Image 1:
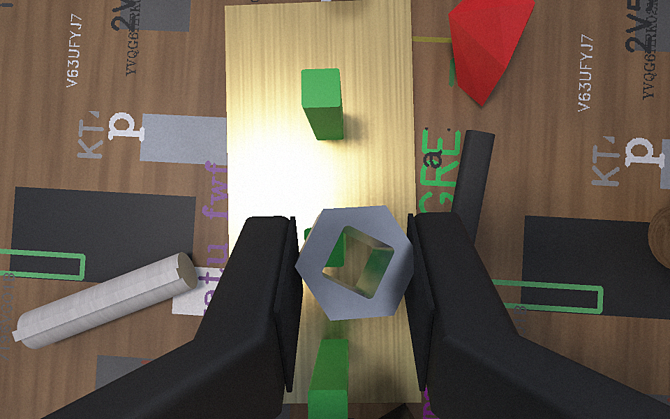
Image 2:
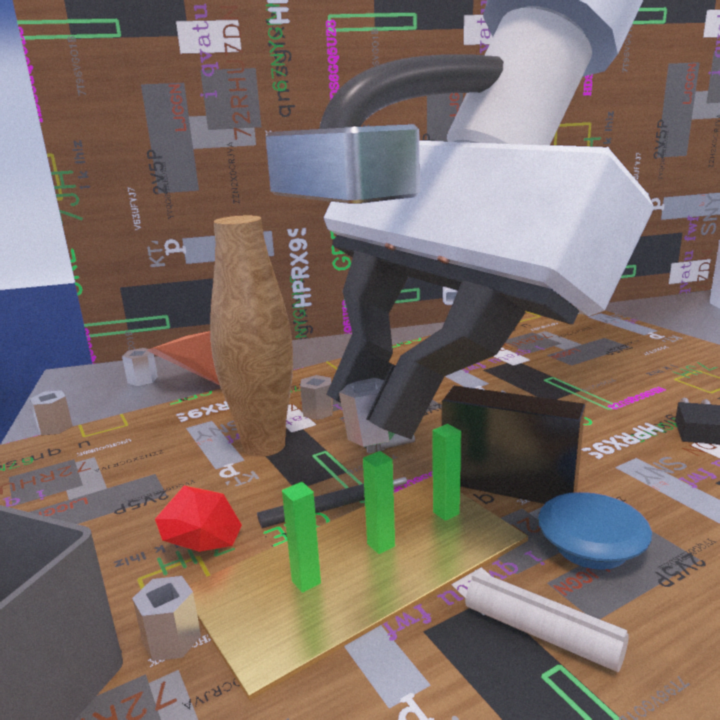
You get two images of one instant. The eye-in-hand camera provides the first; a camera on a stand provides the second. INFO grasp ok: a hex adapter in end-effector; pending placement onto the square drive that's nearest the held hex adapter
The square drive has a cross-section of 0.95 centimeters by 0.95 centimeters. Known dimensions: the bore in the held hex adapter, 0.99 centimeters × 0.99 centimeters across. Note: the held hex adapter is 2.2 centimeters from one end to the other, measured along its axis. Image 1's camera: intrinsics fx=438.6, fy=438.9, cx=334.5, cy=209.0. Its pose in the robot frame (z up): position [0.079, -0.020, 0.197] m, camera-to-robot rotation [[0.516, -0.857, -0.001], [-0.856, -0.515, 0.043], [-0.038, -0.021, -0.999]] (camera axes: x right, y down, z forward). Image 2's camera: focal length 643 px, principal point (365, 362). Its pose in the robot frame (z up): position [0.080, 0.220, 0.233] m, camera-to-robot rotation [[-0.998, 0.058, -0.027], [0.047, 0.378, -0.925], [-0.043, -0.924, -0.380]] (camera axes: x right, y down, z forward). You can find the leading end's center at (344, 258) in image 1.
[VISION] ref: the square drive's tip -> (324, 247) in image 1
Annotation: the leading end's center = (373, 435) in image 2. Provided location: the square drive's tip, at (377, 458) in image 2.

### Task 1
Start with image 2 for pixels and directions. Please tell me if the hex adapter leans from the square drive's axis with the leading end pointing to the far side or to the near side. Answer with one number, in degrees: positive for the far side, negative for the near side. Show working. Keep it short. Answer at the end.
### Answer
Leading end at (373, 435)
20 mm back along its center line: (365, 392)
If it were straight, that would be at (371, 392)
The difference has a component of 1.5 px to the far side
At about 1.01 px/mm, that's 1.5 / 1.01 = 1.5 mm
Its back end leans asin(1.5 / 20) = 4° that way, so its leading end points to the near side
Answer: -4

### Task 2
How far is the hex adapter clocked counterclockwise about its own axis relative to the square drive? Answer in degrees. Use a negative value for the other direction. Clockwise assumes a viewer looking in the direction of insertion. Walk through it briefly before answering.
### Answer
Across its leading end, its midline runs from (349, 440) to (397, 430)
Matched to the square drive, that would run from (353, 444) to (392, 426)
So it's rolled about 28° clockwise
Answer: -28

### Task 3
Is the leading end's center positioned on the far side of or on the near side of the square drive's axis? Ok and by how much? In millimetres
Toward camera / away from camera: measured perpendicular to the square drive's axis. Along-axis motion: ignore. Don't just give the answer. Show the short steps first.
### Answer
Leading end at (373, 435), square drive at (377, 458)
Gap along the axis ≈ 8.6 mm
Pushed straight on, it lands at (374, 452)
Its miss has a component of 6.3 px to the far side
Scale that way ≈ 1.2 px/mm
Offset = 6.3 / 1.2 = 5.2 mm
Answer: 5.2 mm to the far side

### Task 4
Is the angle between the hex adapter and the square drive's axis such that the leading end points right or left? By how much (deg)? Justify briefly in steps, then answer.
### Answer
Leading end at (373, 435)
20 mm back along its center line: (365, 392)
If it were straight, that would be at (371, 392)
The difference has a component of 5.6 px left
At about 2.4 px/mm, that's 5.6 / 2.4 = 2.3 mm
Its back end leans asin(2.3 / 20) = 7° that way, so its leading end points right
Answer: 7° right
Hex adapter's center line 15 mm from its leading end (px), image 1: (353, 260)
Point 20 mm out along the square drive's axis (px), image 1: (317, 254)
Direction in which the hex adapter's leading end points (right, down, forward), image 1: [-0.09, 0.08, 0.99]
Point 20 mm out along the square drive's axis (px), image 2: (375, 416)
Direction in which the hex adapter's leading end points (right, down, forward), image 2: [0.16, 0.94, 0.31]
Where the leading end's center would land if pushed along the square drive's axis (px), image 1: (345, 254)

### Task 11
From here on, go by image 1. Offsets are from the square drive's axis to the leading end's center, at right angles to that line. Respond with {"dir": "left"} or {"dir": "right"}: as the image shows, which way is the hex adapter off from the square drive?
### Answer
{"dir": "right"}
